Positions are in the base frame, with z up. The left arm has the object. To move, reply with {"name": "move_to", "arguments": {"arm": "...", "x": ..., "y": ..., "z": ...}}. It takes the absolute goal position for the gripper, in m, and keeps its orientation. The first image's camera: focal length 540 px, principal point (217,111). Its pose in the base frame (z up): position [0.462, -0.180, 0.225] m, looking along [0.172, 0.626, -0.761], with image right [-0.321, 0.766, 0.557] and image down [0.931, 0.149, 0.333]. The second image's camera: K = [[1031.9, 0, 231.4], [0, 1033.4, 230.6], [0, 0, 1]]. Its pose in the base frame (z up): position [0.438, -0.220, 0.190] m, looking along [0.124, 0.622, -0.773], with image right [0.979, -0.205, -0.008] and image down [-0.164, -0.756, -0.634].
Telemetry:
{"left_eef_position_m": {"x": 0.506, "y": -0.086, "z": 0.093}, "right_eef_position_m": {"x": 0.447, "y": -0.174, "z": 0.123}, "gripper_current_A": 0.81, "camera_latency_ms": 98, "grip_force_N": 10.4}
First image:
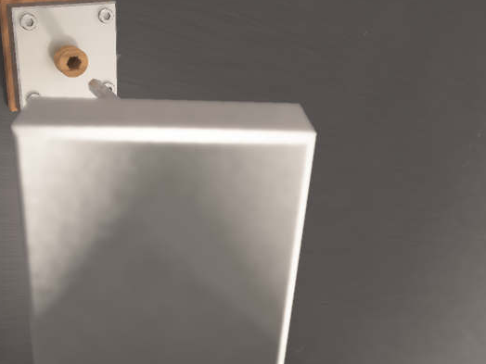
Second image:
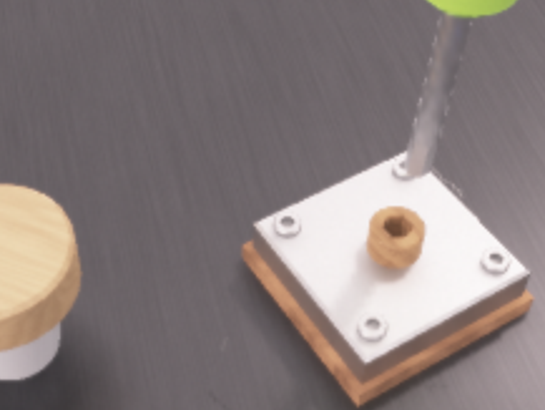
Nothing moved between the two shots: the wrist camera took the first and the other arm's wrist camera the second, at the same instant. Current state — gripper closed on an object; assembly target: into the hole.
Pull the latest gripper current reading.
0.81 A
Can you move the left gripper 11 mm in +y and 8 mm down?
{"name": "move_to", "arguments": {"arm": "left", "x": 0.506, "y": -0.075, "z": 0.085}}
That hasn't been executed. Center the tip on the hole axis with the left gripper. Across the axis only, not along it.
{"name": "move_to", "arguments": {"arm": "left", "x": 0.501, "y": -0.092, "z": 0.093}}
